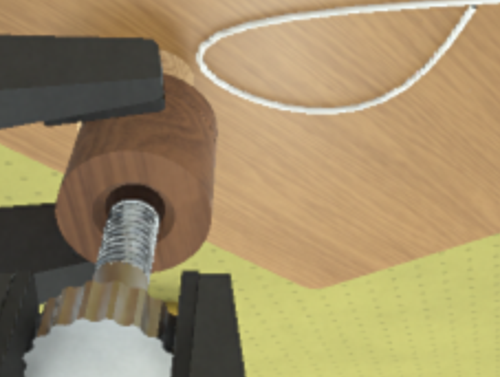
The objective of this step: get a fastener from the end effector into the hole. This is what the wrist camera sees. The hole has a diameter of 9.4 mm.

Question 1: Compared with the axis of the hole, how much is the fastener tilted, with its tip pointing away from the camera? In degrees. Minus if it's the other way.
0
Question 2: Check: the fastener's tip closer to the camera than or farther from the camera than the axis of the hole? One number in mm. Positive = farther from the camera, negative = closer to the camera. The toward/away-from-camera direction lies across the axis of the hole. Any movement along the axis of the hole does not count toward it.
1
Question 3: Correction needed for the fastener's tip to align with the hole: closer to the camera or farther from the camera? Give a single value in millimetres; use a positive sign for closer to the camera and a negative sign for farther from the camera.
1
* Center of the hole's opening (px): (133, 215)
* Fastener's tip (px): (133, 218)
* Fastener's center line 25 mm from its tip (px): (107, 348)
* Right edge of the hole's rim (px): (164, 220)
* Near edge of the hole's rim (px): (138, 191)
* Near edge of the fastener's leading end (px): (137, 199)
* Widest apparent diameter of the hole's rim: 62 px
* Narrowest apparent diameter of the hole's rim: 48 px
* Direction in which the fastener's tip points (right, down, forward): [0.01, -0.46, 0.89]
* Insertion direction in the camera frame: [0.00, -0.46, 0.89]
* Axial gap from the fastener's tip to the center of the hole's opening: 0 mm
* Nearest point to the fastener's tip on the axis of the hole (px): (133, 215)
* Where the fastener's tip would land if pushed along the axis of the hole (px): (133, 217)
